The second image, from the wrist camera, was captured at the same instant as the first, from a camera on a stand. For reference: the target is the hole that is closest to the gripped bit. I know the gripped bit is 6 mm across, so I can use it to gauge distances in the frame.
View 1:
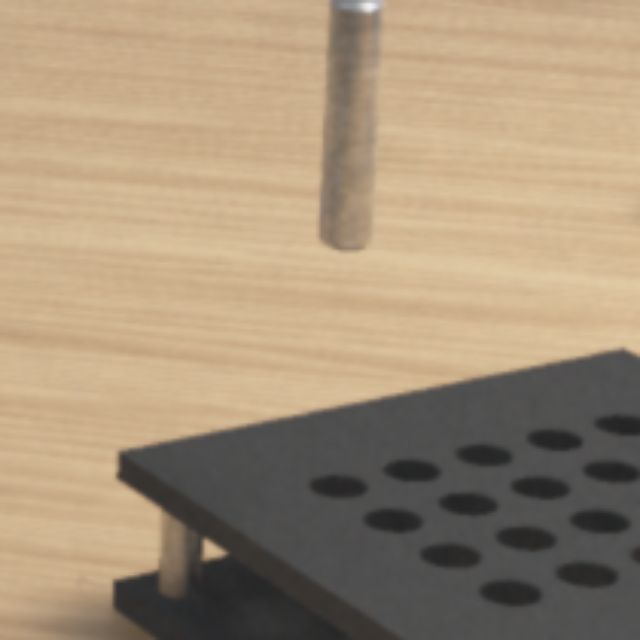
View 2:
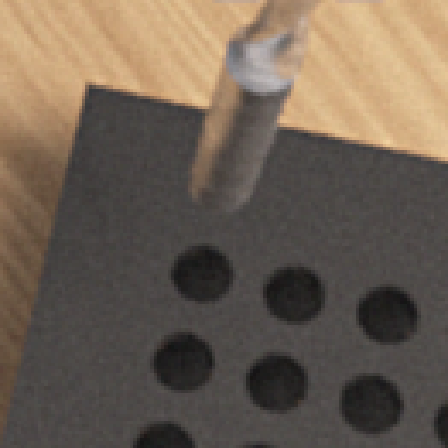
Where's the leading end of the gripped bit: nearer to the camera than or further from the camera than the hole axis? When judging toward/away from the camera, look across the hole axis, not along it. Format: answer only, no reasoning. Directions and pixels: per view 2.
nearer
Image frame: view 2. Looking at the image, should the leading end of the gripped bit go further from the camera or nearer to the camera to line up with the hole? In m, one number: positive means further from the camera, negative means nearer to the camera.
0.0016
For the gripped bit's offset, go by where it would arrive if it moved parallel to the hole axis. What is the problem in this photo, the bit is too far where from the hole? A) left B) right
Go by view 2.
A
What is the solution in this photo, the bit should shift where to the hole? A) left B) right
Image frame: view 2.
B
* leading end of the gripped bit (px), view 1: [345, 244]
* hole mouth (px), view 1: [337, 485]
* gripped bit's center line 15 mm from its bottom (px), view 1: [351, 112]
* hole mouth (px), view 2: [201, 273]
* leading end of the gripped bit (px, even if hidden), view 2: [219, 184]
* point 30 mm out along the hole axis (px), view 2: [239, 169]
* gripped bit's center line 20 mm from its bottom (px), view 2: [249, 96]
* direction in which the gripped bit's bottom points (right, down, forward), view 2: [0.00, 0.26, 0.97]
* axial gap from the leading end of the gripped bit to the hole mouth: 0.0289 m
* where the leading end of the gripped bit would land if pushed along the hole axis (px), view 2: [186, 283]
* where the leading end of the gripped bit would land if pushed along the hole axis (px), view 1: [335, 492]
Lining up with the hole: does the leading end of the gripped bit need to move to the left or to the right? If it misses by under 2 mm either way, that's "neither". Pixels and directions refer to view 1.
neither
